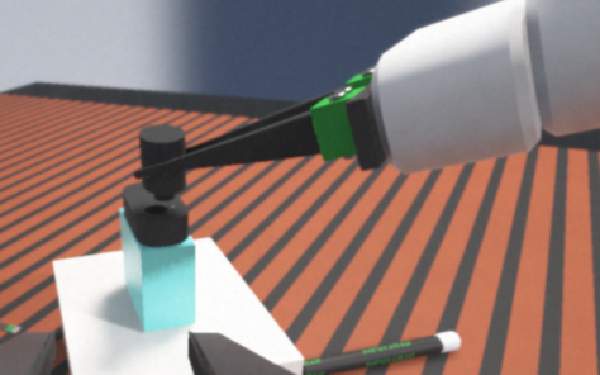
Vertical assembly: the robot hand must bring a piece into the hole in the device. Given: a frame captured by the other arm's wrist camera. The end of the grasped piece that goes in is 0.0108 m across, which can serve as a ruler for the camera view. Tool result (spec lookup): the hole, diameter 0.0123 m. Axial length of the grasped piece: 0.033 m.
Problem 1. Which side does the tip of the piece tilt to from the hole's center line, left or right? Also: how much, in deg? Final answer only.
Right, 1 deg
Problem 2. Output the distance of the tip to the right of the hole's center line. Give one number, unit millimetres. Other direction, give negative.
4.7
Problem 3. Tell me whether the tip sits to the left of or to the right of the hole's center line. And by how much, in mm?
Right, 4.7 mm
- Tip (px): (164, 197)
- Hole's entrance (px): (155, 209)
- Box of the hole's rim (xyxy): [143, 204, 167, 214]
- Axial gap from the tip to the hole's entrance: 7.2 mm
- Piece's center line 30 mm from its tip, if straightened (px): (163, 138)
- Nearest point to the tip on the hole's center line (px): (155, 196)
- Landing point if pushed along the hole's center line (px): (165, 210)
